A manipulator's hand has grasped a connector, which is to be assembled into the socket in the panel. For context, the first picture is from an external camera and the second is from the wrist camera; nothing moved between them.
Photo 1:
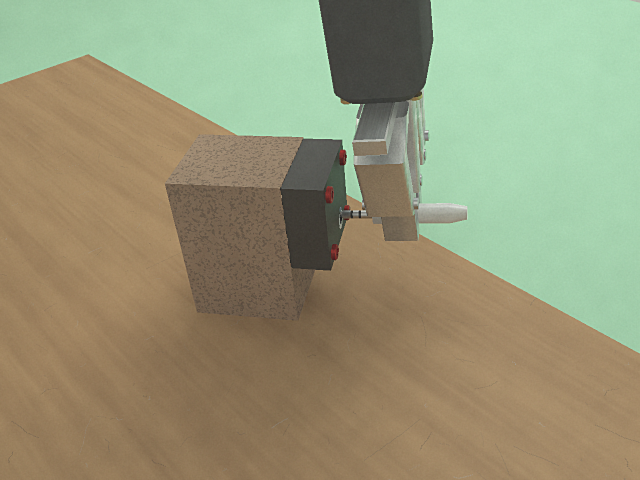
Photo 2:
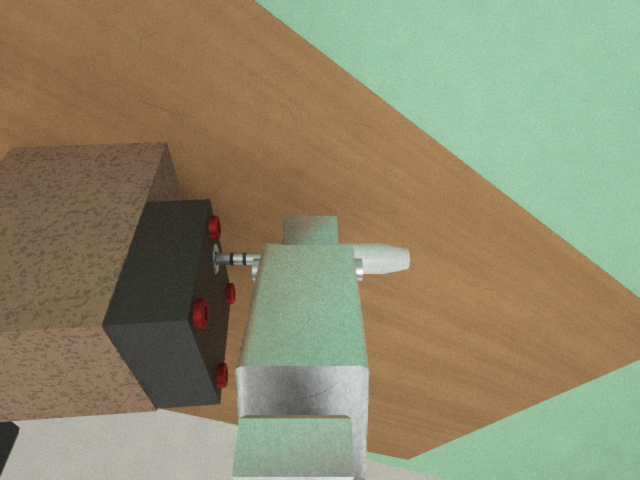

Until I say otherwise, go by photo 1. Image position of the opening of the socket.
[340, 219]

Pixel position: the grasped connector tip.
[341, 214]

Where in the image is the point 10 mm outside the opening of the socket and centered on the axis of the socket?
[363, 220]

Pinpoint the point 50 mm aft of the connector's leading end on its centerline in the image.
[460, 213]

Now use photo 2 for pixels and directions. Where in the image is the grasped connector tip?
[215, 258]

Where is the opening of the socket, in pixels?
[216, 258]

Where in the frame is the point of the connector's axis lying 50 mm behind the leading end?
[396, 258]

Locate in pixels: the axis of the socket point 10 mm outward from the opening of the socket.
[252, 256]

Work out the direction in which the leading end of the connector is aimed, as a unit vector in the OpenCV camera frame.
[-1.00, 0.00, 0.00]

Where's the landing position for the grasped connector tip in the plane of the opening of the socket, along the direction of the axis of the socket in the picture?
[214, 258]

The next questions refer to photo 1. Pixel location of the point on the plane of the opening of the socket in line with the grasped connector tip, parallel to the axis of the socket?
[341, 214]

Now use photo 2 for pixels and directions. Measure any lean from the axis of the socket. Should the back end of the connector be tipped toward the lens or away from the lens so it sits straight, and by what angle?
Away from the lens, 3.0°

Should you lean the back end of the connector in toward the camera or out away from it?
away

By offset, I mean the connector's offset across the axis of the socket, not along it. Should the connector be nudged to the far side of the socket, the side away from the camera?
Yes

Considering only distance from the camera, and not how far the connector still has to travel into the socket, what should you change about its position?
Move it farther from the camera

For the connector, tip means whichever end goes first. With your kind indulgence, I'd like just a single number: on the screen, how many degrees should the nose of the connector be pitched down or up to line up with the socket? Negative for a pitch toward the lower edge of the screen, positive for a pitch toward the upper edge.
-2.9°

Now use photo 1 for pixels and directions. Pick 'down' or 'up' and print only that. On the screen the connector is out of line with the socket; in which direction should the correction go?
down

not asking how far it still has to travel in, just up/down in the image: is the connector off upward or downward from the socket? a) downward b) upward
b
